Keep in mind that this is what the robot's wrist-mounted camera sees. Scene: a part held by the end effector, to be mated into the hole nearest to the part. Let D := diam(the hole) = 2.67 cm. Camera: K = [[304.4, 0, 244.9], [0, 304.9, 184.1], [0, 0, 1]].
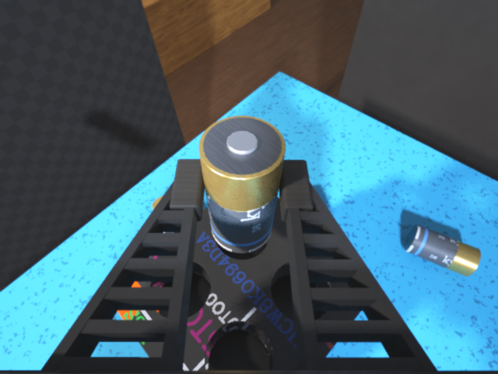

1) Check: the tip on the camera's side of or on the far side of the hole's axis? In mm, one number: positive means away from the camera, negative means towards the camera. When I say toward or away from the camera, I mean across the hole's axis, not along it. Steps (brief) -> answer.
Tip at (241, 225), hole at (242, 233)
Gap along the axis ≈ 18.9 mm
Pushed straight in, it lands at (241, 244)
Its miss has a component of 10.2 px towards the camera
Scale that way ≈ 1.88 px/mm
Offset = 10.2 / 1.88 = 5.4 mm
Final answer: -5.4
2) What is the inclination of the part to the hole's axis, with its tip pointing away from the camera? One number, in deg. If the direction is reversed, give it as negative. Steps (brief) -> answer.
If it were straight, the part would be seen about 29° from end-on
It's seen about 29° from end-on
Its tail end leans 29 - 29 = 0°
Final answer: 0
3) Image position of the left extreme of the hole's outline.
(215, 233)
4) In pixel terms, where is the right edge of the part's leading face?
(271, 225)
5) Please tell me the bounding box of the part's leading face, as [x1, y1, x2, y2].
[211, 200, 271, 253]
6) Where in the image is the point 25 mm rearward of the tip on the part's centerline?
(241, 191)
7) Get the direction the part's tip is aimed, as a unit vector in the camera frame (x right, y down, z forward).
[-0.01, 0.59, 0.81]
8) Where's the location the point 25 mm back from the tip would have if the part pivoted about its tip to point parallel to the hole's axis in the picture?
(241, 191)
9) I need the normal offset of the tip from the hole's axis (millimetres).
5.5
